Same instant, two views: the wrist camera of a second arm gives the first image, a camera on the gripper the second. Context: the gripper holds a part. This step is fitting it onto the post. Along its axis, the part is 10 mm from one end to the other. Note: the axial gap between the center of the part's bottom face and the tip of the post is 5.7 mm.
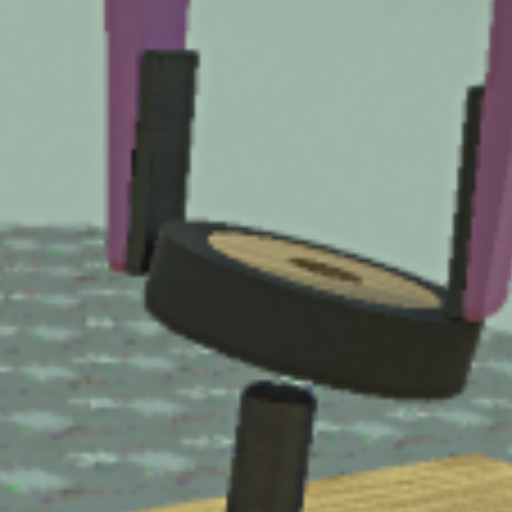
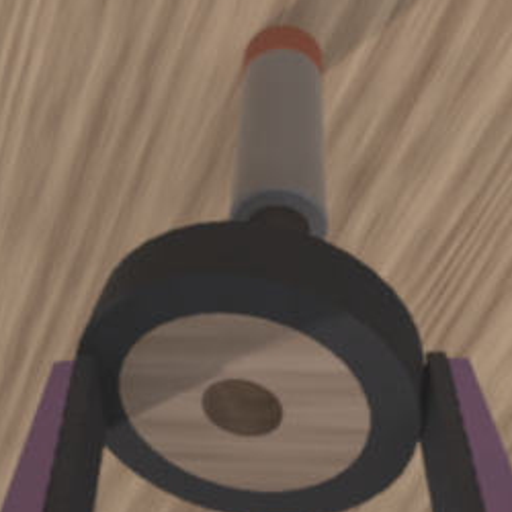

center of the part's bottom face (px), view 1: (303, 347)
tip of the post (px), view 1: (280, 388)
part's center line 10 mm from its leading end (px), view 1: (324, 270)
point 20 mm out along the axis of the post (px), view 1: (302, 231)
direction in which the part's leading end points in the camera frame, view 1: [-0.28, 0.95, 0.12]
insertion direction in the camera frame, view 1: [-0.14, 0.98, 0.12]
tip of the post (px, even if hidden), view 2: (274, 317)
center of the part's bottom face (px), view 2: (256, 347)
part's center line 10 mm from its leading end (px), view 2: (242, 407)
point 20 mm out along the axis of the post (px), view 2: (271, 435)
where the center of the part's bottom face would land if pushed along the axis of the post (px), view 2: (258, 317)
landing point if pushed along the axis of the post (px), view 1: (296, 391)
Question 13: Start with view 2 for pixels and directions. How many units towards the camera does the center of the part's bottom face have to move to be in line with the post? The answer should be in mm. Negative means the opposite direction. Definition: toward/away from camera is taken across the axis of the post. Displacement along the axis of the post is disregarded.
+0.2
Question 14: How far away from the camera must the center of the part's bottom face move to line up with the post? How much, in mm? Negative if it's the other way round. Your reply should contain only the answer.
-0.2
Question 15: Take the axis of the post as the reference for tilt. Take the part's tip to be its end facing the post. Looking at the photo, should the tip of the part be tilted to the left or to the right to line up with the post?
To the left.
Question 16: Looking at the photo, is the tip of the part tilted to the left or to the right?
To the right.
